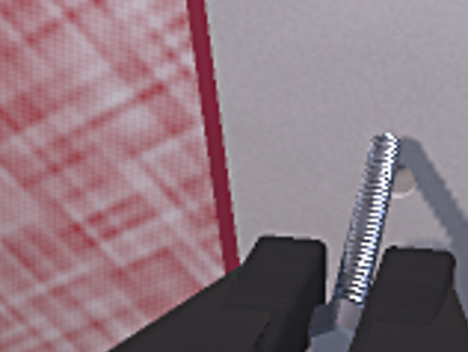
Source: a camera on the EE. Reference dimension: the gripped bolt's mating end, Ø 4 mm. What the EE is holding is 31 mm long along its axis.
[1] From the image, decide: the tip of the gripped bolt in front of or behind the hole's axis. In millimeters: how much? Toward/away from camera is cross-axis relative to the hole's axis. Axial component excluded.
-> in front, 8.8 mm

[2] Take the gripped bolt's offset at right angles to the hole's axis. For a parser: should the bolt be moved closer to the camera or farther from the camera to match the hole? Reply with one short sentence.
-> It should be moved farther from the camera.

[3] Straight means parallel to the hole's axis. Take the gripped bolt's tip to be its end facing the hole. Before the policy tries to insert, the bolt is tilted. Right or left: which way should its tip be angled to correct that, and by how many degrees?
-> Right, 4 degrees

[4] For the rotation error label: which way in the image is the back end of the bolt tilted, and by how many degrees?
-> Right, 4°
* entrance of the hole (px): (393, 179)
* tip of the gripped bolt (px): (386, 143)
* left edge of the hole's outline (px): (374, 172)
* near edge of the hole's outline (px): (399, 164)
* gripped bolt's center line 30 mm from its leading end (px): (339, 342)
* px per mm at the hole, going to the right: 7.5
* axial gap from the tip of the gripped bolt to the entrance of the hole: 3.9 mm
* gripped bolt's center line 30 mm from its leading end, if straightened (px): (321, 326)
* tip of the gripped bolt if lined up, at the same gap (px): (387, 199)
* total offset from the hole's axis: 9.1 mm
